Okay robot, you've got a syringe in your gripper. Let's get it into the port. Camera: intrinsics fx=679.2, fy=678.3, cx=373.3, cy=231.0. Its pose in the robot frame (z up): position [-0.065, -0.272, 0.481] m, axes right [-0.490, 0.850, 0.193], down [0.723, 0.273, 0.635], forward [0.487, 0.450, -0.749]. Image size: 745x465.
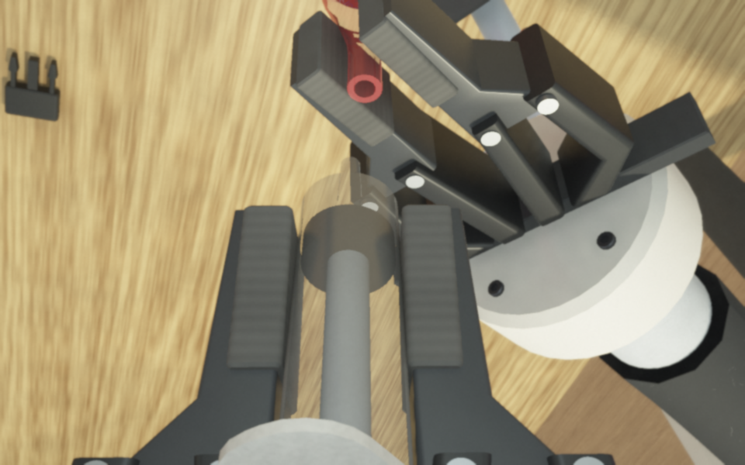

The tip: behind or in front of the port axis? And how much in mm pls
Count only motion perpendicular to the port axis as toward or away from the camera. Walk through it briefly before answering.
Tip at [350, 164], port at [364, 88]
Gap along the axis ≈ 24.5 mm
Pushed straight in, it lands at [352, 81]
Its miss has a component of 7.5 px toward the viewer
Scale that way ≈ 3.83 px/mm
Offset = 7.5 / 3.83 = 2.0 mm
Answer: 2.0 mm in front

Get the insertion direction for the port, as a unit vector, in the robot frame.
[-0.24, 0.07, -0.97]

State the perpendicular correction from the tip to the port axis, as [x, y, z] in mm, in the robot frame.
[0.4, 3.2, 0.1]

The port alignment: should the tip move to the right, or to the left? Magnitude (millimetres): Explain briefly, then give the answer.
Tip at [350, 164], port at [364, 88]
Gap along the axis ≈ 24.5 mm
Pushed straight in, it lands at [352, 81]
Its miss has a component of 12.4 px to the left
Scale that way ≈ 4.77 px/mm
Offset = 12.4 / 4.77 = 2.6 mm
Answer: 2.6 mm right

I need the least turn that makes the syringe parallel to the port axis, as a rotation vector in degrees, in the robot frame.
[-3, 7, 1]

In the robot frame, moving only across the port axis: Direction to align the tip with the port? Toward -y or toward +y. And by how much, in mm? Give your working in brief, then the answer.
Move to the right ≈ 2.6 mm, along [-0.47, 0.87, 0.18]
Move away from the viewer ≈ 2.0 mm, along [0.85, 0.50, -0.18]
y: 2.6 × 0.87 + 2.0 × 0.5 = 3.3 mm
Answer: 3.3 mm +y

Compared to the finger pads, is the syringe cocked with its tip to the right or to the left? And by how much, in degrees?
0 degrees

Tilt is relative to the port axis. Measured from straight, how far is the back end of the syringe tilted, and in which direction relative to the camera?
8°, toward the camera

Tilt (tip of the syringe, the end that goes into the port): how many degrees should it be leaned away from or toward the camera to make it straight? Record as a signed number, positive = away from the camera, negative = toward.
-8°

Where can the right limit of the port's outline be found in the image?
[375, 89]

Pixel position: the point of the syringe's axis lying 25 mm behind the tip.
[348, 259]

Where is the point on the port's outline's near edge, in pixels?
[364, 80]

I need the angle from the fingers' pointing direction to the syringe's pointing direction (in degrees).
15

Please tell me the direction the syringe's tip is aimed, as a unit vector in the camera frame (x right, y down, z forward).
[-0.01, -0.68, 0.74]

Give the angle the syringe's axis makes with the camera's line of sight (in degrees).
37

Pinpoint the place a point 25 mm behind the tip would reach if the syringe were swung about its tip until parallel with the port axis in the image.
[347, 273]
